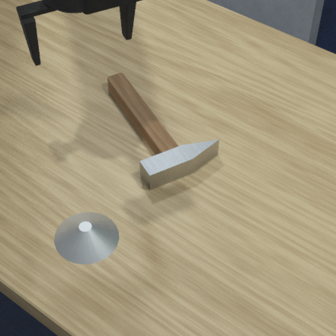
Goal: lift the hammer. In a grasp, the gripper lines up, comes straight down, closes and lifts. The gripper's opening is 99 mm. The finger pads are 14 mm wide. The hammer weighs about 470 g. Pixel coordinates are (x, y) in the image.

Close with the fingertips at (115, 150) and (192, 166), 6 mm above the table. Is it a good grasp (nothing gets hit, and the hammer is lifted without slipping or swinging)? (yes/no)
no
